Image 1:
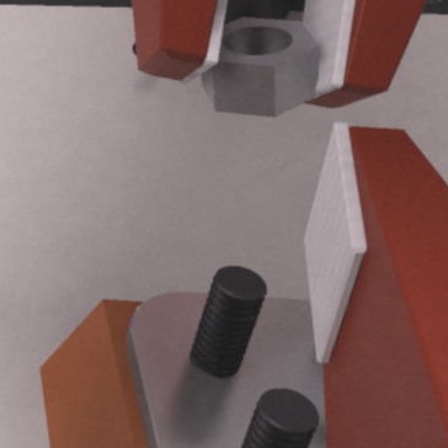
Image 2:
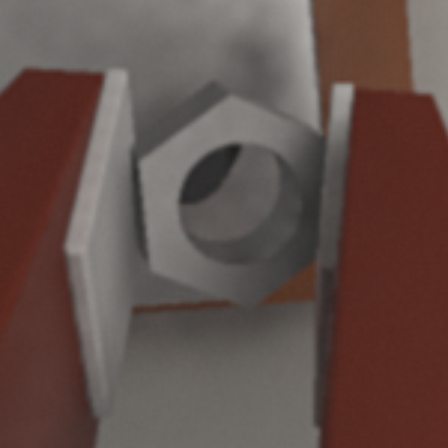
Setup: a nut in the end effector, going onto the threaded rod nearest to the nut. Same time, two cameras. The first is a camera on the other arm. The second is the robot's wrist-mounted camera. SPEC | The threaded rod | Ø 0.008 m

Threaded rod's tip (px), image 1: [241, 281]
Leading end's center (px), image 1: [259, 91]
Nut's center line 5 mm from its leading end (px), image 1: [258, 54]
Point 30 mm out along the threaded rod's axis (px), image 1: [302, 97]
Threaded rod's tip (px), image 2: [183, 163]
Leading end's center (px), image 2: [221, 183]
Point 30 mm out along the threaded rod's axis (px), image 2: [127, 232]
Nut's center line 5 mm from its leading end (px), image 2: [235, 198]
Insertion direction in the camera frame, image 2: [-0.04, -0.20, 0.98]
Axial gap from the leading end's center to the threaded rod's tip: 32 mm
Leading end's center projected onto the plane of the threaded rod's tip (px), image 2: [260, 121]
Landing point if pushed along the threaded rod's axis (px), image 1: [197, 293]
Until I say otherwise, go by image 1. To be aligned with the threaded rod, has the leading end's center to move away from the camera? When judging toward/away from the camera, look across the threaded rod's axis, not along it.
Yes
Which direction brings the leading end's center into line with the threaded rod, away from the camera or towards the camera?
Away
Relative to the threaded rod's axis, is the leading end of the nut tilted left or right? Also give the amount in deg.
17° right
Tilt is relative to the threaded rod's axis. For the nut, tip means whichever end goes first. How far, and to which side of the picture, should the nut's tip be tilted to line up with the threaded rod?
17° to the left
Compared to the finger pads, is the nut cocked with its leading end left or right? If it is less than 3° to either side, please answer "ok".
Right
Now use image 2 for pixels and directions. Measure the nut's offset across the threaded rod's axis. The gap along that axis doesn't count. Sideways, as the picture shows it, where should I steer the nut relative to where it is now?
Further left
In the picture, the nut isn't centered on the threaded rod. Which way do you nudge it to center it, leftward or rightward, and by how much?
Leftward, 7 mm
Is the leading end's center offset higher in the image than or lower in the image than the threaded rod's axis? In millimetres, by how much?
4 mm higher
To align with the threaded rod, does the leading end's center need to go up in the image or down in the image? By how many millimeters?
4 mm down
